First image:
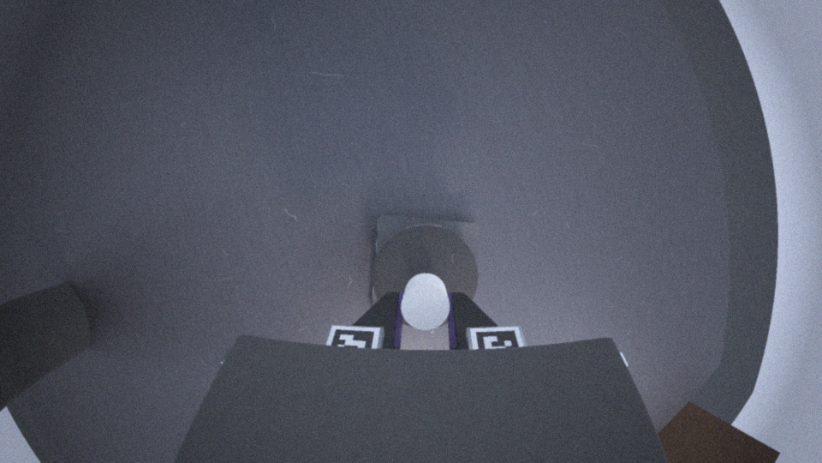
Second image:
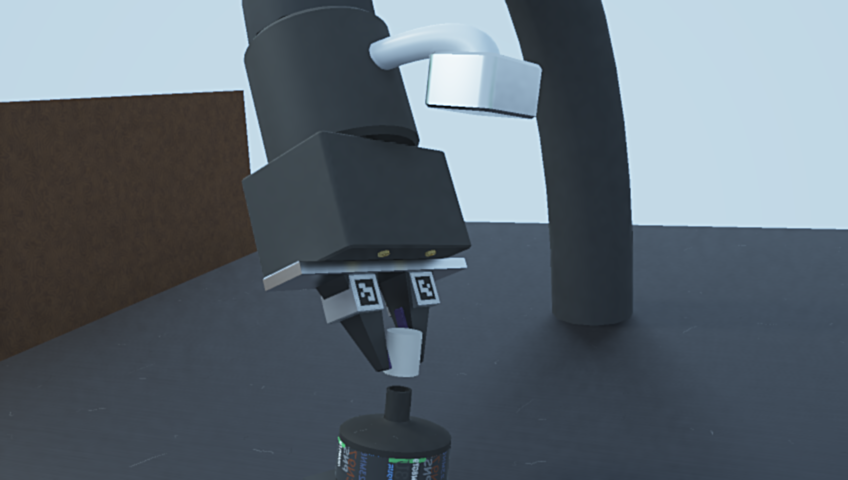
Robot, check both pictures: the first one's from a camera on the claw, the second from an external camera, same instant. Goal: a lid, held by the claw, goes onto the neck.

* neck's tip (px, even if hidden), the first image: [425, 288]
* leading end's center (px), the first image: [425, 293]
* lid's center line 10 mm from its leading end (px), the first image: [425, 300]
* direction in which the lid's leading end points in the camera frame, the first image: [0.05, -0.05, 1.00]
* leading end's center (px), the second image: [400, 372]
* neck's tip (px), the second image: [399, 388]
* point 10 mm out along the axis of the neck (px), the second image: [401, 367]
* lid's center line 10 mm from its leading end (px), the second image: [402, 351]
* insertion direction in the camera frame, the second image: [-0.09, 0.99, 0.07]
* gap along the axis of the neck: 0.75 cm
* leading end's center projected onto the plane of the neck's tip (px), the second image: [399, 388]
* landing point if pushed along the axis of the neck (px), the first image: [425, 288]
